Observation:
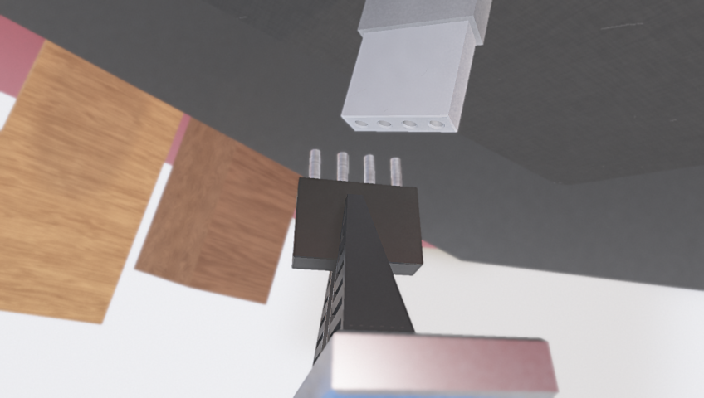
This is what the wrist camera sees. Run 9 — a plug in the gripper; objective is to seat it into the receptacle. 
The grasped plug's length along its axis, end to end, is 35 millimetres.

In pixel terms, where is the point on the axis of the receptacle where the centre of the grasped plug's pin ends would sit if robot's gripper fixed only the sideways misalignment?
(388, 158)
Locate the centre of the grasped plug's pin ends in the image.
(356, 156)
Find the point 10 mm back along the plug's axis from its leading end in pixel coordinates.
(356, 185)
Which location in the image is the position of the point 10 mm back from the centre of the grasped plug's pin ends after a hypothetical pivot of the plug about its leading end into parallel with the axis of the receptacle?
(347, 187)
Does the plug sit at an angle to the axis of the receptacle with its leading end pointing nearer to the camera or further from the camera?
Further
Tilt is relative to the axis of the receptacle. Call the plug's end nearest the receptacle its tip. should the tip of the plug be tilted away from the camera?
no
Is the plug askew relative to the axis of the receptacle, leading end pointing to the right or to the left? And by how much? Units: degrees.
Left, 13°
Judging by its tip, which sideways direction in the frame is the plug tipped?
Left
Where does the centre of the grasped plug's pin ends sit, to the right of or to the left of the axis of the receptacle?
Left
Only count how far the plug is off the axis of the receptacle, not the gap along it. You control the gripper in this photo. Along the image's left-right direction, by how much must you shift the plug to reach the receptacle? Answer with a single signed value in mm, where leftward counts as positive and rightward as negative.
-9.2 mm
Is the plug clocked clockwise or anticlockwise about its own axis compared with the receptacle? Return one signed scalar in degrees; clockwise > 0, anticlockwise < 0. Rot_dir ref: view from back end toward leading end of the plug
+36
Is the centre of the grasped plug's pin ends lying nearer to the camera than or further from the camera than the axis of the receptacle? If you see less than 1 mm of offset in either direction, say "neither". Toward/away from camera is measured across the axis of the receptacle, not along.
Further
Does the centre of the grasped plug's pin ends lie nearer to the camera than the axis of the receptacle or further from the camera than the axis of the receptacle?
Further
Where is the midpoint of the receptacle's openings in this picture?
(396, 124)
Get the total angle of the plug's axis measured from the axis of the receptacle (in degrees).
20°
